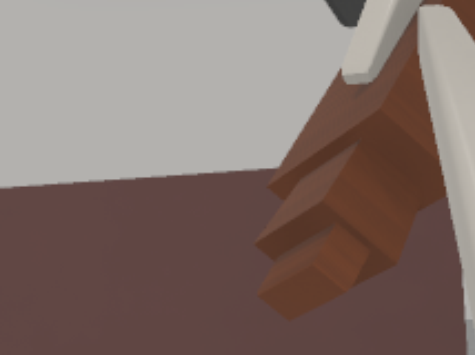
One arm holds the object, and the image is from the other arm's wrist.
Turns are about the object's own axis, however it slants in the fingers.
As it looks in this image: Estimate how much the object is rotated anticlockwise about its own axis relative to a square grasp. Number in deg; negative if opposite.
25
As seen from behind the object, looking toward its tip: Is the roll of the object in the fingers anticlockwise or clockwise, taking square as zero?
Clockwise
